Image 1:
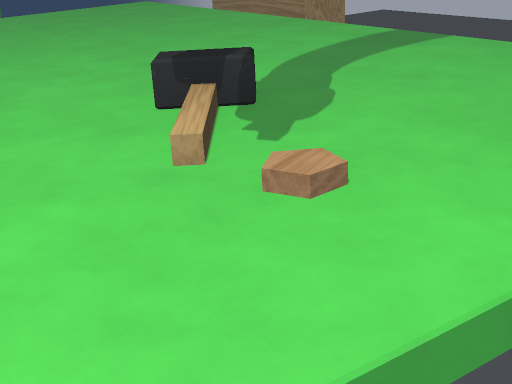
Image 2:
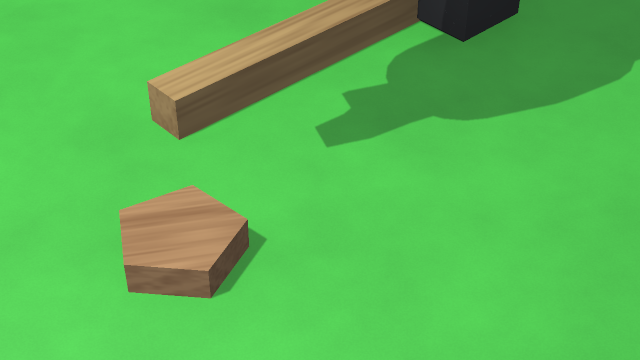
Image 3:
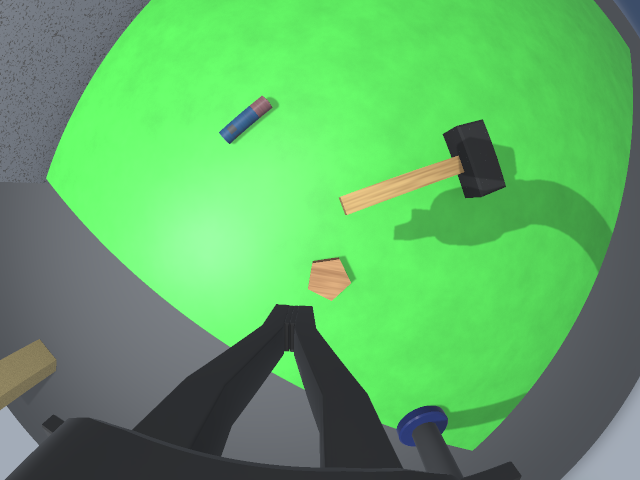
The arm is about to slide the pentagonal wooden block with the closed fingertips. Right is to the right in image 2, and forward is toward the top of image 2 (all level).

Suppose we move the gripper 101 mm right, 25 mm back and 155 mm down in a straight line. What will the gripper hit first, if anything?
Nothing
